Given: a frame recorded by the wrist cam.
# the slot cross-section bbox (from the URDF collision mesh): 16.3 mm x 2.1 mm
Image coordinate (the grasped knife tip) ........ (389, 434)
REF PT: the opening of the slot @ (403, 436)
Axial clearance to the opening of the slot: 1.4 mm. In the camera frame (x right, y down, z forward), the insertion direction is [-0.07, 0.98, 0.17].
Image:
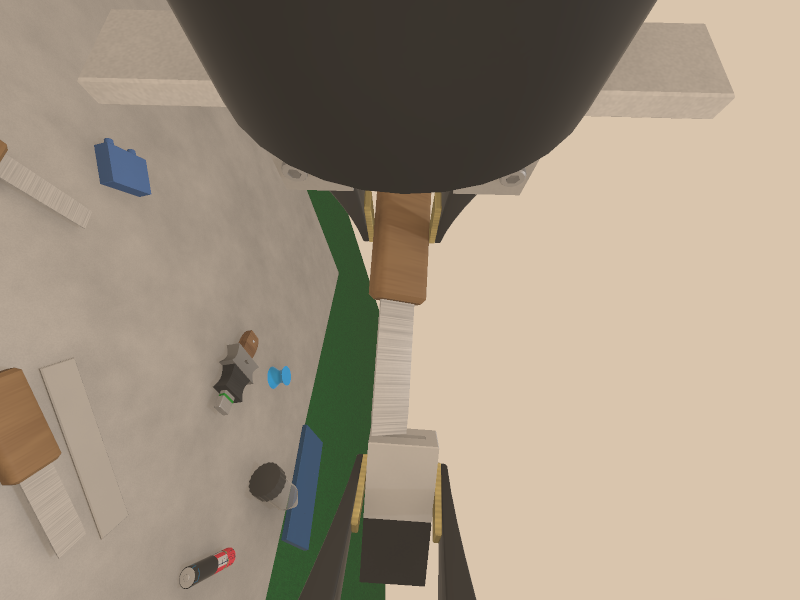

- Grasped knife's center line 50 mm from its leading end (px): (397, 302)
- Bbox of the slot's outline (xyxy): [382, 432, 425, 439]
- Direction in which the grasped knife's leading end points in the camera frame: [-0.06, 0.98, -0.18]
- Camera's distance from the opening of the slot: 13.5 cm
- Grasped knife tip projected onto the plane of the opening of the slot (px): (388, 438)
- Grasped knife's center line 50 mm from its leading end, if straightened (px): (399, 302)

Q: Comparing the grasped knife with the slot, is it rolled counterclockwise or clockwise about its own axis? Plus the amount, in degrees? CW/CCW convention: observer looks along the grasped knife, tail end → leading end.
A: Counterclockwise, 30.1°

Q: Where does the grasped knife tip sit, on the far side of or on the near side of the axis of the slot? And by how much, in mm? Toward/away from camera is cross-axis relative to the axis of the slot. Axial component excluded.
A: Near side, 2.3 mm

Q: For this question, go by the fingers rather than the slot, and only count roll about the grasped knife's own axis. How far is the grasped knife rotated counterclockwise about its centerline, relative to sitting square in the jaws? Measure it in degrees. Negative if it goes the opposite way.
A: 30.9

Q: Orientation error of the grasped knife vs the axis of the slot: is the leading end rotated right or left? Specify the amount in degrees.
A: Right, 1.1°

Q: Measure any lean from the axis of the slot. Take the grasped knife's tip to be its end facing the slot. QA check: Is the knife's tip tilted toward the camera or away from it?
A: The tip is tilted 20.2° toward the camera.

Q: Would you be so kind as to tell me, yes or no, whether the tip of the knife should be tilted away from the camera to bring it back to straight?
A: Yes
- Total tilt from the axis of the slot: 20.2°
